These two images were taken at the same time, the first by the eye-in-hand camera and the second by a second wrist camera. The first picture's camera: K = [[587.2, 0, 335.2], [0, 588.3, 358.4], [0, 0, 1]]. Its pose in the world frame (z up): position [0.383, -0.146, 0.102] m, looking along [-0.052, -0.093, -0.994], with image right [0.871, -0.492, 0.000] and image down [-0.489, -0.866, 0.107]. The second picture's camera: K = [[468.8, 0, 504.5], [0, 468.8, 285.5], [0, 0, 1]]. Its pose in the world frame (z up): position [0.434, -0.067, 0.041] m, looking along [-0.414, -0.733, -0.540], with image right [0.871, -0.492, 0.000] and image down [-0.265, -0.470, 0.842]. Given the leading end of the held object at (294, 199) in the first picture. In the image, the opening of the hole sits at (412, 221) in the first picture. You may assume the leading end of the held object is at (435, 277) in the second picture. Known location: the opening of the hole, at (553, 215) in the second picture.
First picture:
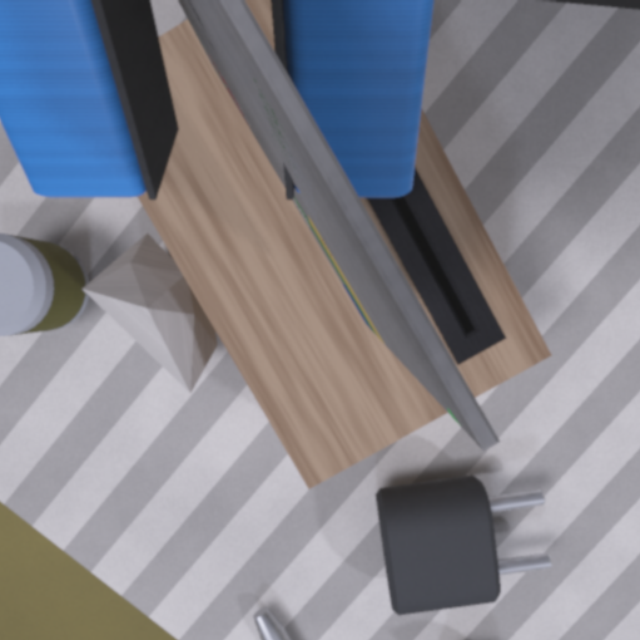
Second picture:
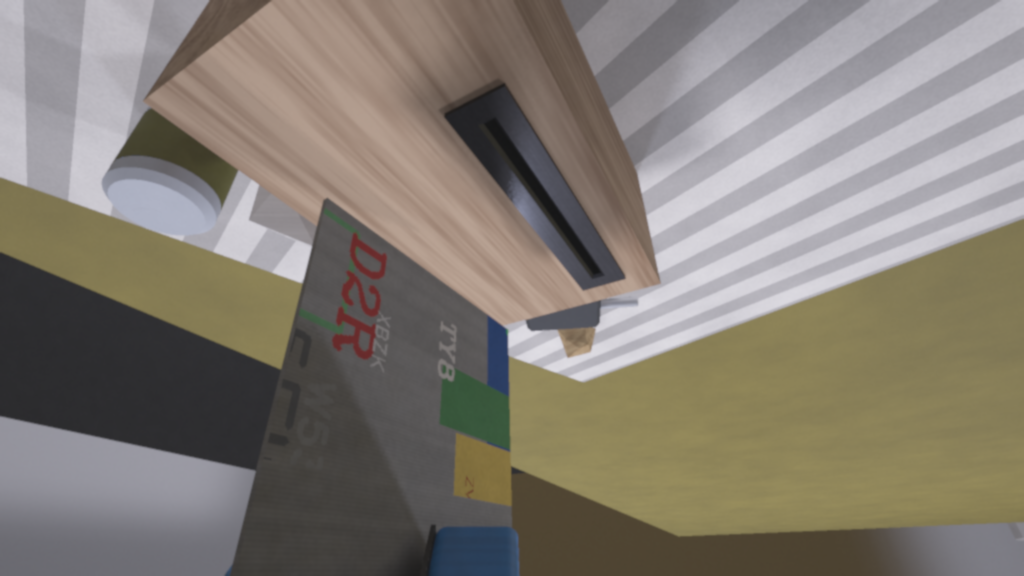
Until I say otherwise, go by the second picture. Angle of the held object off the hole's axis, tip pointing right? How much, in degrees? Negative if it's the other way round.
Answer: -1
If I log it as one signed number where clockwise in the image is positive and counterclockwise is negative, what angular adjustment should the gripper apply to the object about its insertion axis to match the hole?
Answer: 2°
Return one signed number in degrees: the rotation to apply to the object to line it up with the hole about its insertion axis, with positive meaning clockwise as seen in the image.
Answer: 2
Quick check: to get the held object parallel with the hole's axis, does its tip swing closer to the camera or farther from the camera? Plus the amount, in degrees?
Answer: Farther, 1°
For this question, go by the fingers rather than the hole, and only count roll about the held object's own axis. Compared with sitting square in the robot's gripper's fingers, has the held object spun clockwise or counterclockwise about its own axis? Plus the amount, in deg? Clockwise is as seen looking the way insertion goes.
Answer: Counterclockwise, 31°
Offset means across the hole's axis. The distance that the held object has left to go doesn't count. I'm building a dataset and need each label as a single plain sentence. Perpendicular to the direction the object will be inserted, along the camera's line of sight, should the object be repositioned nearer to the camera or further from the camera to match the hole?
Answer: It should be repositioned further from the camera.
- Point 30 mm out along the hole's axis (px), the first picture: (435, 198)
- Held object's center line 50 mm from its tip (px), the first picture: (266, 129)
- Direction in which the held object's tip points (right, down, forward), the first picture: [-0.01, -0.13, 0.99]
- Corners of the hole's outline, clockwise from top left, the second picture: (484, 127), (494, 122), (601, 274), (593, 276)
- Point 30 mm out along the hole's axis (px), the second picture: (563, 338)
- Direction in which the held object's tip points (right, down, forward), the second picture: [-0.01, -0.85, 0.52]
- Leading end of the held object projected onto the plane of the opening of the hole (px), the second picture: (442, 209)
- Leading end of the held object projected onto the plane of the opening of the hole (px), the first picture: (300, 212)
